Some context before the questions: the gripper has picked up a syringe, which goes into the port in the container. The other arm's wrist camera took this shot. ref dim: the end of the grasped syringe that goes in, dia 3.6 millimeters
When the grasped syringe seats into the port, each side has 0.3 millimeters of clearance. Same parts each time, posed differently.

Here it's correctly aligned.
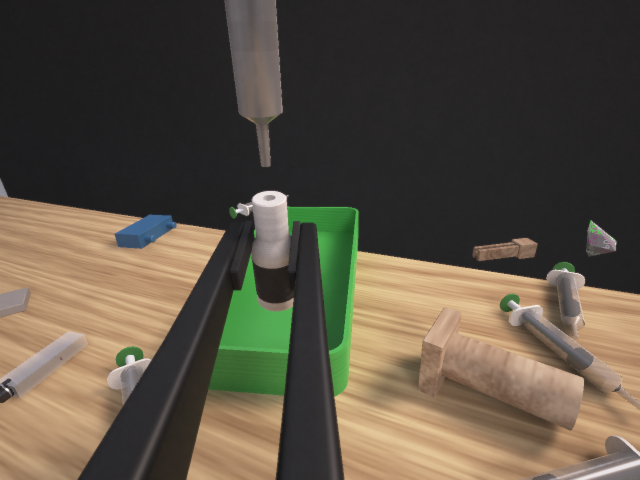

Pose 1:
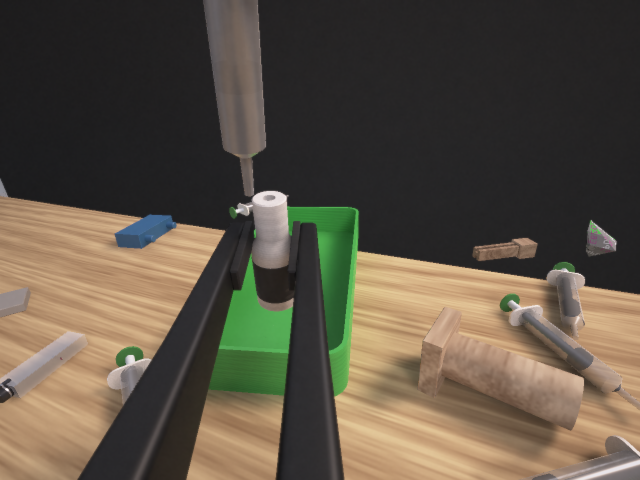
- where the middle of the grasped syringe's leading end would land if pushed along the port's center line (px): x=250, y=200

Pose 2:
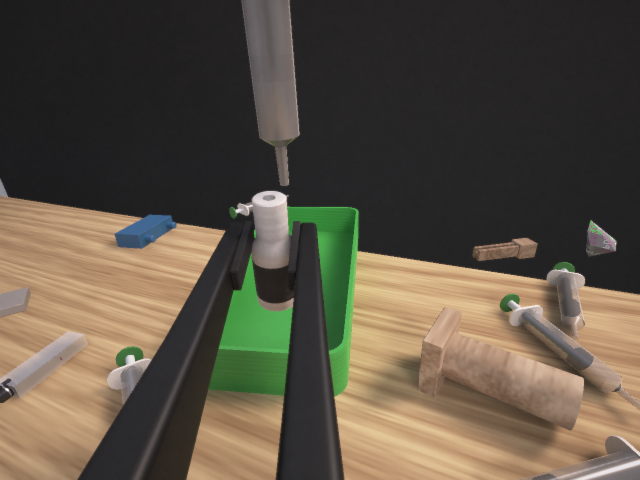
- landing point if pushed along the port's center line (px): x=285, y=193

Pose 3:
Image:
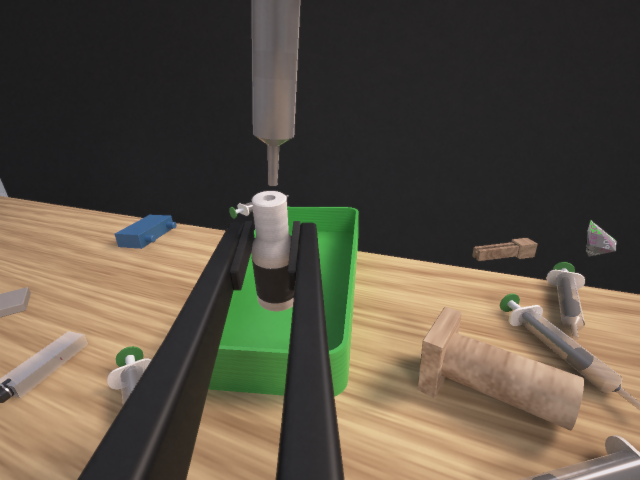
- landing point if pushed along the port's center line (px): x=273, y=196

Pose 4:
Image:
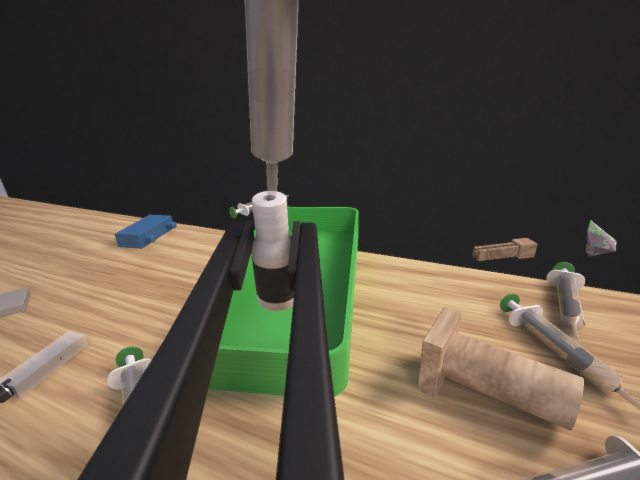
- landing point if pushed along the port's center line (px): x=272, y=197

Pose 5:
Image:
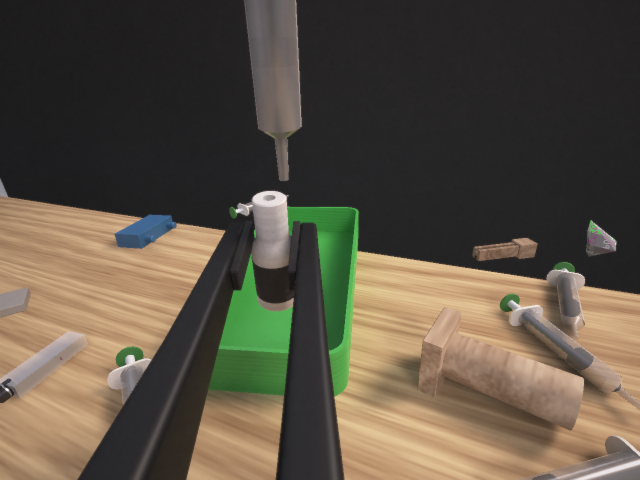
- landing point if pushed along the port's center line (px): x=285, y=201
